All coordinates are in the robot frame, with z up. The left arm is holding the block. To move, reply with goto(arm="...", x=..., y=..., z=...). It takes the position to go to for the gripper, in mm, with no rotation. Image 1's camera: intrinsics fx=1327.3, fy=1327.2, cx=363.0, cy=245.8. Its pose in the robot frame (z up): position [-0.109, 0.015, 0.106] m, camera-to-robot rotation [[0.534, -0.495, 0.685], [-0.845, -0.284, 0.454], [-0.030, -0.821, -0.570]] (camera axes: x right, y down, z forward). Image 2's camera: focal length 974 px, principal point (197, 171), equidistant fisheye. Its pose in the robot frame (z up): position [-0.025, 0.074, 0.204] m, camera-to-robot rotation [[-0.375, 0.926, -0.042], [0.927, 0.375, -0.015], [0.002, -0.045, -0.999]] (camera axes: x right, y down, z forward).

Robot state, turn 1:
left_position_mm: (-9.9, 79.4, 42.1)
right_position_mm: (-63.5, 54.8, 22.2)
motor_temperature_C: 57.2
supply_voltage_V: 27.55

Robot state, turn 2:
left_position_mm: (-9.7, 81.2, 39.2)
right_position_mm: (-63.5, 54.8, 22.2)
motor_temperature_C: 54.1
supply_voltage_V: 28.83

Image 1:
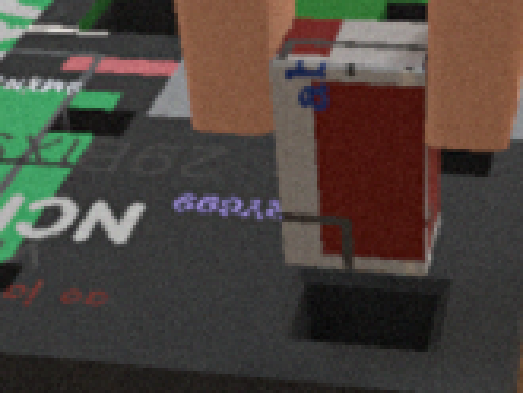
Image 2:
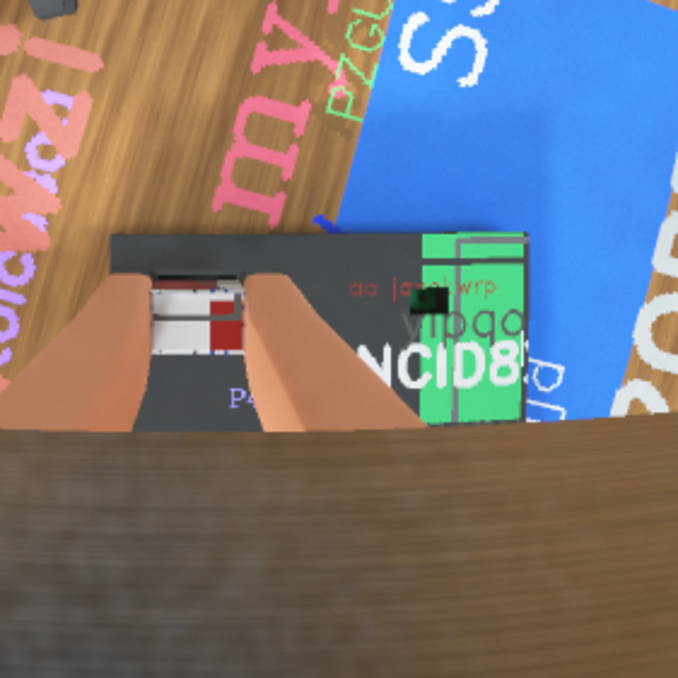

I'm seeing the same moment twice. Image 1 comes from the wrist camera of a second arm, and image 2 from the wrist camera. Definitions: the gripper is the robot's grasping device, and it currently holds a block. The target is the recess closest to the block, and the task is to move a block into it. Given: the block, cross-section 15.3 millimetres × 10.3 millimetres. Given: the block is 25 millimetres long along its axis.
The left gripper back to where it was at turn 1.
goto(arm="left", x=-9.9, y=79.4, z=42.1)
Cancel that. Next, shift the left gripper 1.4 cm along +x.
goto(arm="left", x=4.3, y=81.2, z=39.2)
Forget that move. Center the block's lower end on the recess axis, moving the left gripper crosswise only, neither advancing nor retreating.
goto(arm="left", x=-9.8, y=81.5, z=39.2)
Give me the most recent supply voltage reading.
28.83 V
